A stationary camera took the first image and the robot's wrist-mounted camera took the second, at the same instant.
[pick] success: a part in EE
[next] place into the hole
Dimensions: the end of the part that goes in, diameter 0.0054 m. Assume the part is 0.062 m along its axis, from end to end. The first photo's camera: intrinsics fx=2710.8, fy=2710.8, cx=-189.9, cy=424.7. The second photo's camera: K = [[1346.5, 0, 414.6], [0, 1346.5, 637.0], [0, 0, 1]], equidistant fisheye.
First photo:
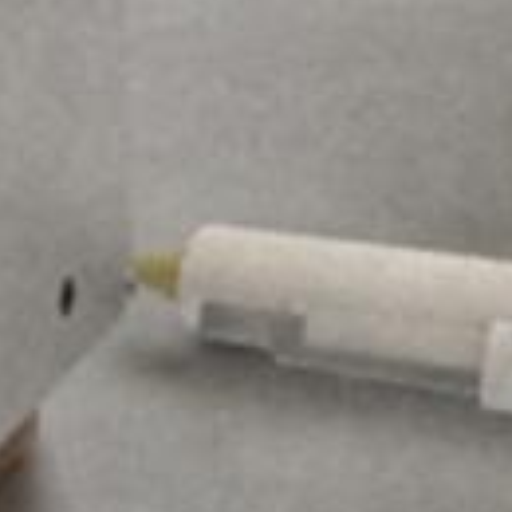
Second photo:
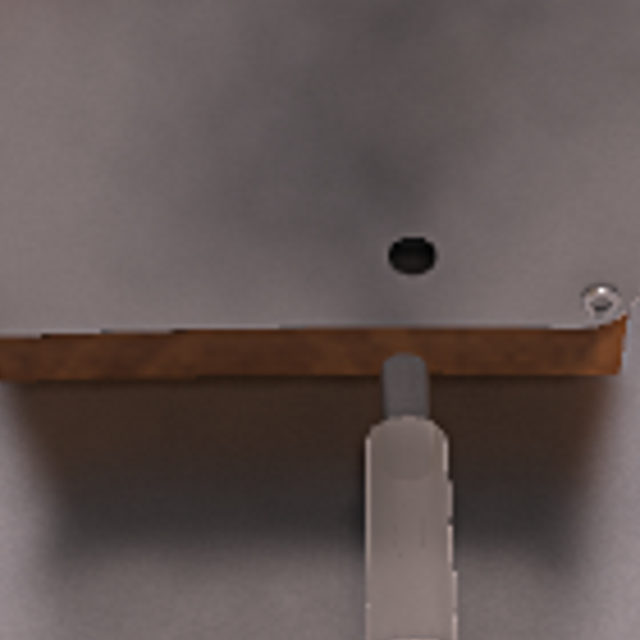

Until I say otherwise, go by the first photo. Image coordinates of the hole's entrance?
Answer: [67, 297]
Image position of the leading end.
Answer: [203, 316]
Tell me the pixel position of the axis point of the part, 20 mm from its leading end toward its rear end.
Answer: [347, 340]
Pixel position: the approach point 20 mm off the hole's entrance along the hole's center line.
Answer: [205, 309]
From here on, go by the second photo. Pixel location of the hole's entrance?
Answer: [412, 256]
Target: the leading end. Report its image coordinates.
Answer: [404, 369]
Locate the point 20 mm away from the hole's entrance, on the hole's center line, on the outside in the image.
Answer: [412, 364]
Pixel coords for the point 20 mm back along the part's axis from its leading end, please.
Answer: [408, 512]
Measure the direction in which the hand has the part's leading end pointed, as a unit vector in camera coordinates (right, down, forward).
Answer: [-0.03, -0.85, 0.52]
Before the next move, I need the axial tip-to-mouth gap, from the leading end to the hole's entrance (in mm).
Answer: 20.0
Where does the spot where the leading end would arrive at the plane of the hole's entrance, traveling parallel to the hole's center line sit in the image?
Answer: [405, 261]
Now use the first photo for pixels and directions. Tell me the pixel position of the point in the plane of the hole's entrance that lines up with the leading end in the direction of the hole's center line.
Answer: [65, 305]
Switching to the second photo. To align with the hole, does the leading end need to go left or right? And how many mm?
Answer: 0.9 mm right
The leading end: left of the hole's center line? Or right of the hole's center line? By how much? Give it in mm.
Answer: 0.9 mm left
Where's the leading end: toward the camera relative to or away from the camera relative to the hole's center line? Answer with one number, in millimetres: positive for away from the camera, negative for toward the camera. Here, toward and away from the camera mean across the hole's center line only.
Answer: 0.9
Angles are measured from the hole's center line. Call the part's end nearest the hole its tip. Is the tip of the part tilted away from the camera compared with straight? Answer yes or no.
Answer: no
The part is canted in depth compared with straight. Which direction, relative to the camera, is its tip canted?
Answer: Toward the camera
